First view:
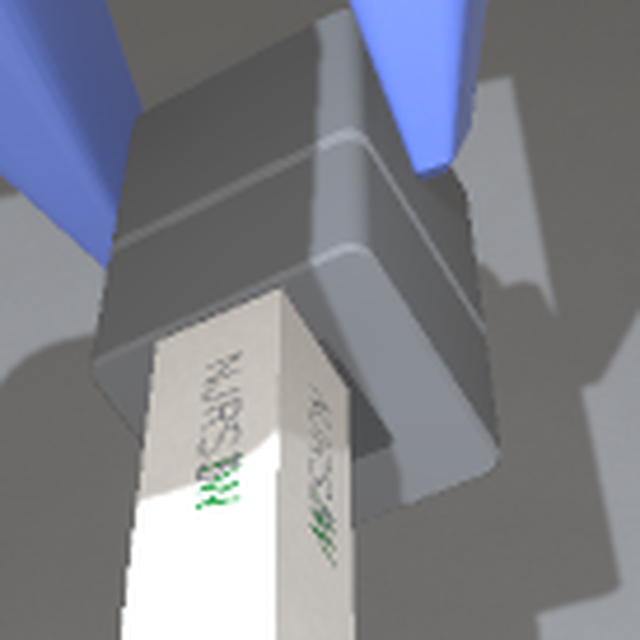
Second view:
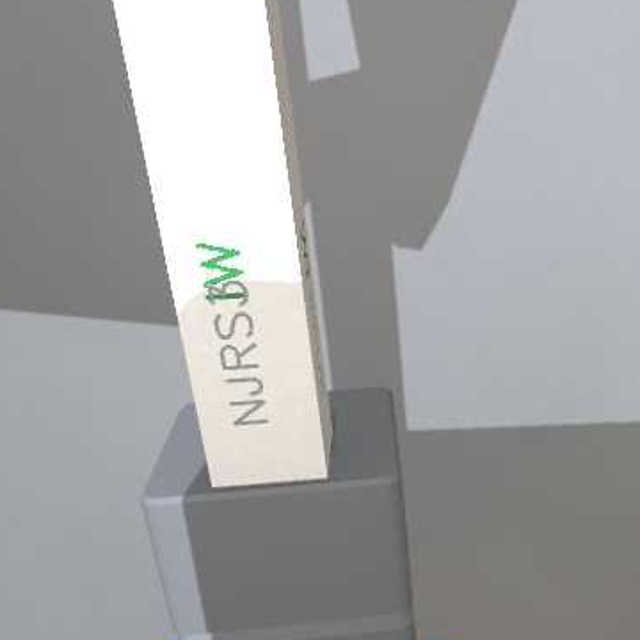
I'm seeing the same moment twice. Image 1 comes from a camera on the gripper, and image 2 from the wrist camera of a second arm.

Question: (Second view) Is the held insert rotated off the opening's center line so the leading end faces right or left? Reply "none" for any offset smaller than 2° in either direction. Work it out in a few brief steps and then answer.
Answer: Leading end at [276, 460]
30 mm back along its center line: [211, 57]
If it were straight, that would be at [211, 57]
The difference has a component of 0.3 px left
At about 15.41 px/mm, that's 0.3 / 15.41 = 0.0 mm
Its rear end leans asin(0.0 / 30) = 0° that way
Final answer: none

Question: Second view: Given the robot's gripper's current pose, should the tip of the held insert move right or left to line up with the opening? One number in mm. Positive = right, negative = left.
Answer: 0.7

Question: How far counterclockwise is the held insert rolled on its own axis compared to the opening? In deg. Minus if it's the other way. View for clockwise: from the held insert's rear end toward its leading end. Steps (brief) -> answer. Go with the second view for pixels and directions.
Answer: Across its leading end, its midline runs from [221, 464] to [330, 456]
Matched to the opening, that would run from [221, 465] to [330, 455]
So it's rolled about 1° clockwise
Final answer: -1

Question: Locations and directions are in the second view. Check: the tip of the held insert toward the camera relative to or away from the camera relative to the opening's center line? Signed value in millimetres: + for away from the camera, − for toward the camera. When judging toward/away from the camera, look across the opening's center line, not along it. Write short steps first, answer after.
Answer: The second view: leading end at [276, 460], opening at [280, 435]
The first view: leading end at [252, 363], opening at [295, 419]
Let g be the gap along the axis, d the offset away from the second view's camera, and s the offset to the right in the second view
s ≈ -0.7 mm
In the second view it looks -2.0 mm out along the axis: 0.92 g + 0.4 d = -2.0
In the first view it looks -2.8 mm across the axis (right is positive): 0.62 d - 0.79 s = -2.8
Solving: g = 0.2 mm, d = -5.4 mm
Final answer: -5.4

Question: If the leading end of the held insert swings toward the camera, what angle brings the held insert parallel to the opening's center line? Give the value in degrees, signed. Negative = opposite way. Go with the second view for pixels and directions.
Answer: 0

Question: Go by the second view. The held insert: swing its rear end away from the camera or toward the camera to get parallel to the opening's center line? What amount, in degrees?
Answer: 0°
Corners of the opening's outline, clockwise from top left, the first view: [193, 395], [325, 337], [397, 443], [267, 495]
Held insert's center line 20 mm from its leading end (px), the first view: [242, 582]
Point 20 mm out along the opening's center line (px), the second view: [243, 201]
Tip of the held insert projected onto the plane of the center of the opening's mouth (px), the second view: [276, 462]
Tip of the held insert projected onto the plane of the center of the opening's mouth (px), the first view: [252, 361]
